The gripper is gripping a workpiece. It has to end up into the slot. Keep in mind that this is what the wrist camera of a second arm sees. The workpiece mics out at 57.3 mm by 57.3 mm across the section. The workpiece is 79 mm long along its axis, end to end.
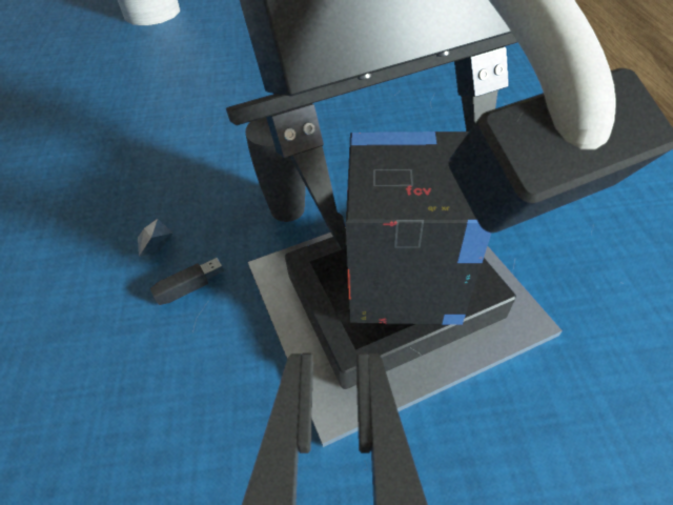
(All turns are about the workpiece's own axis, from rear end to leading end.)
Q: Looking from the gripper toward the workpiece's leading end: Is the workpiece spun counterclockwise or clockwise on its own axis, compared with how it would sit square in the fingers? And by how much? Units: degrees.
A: clockwise, 26.8°

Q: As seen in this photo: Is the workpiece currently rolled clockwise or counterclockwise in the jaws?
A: clockwise

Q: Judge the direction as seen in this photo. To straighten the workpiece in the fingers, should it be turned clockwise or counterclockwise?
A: counterclockwise
